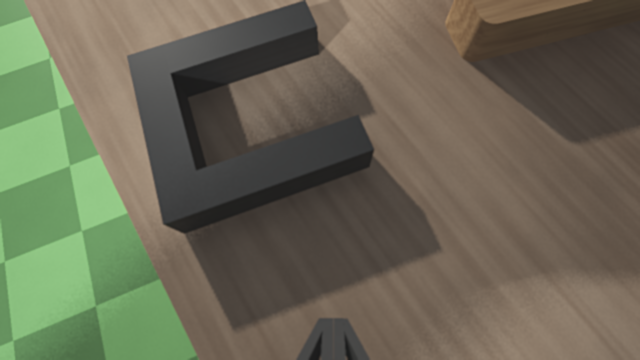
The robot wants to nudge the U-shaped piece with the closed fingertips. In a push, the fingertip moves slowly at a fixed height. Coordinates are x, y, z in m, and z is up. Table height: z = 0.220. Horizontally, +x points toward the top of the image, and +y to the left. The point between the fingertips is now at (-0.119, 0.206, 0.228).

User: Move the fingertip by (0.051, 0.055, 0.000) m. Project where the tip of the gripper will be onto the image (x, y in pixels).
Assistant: (189, 182)

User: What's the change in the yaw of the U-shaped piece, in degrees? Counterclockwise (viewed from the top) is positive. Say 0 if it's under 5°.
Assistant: -15

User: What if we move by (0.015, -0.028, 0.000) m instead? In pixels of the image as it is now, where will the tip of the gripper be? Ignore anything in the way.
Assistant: (414, 278)

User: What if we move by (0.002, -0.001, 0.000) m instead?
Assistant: (335, 321)
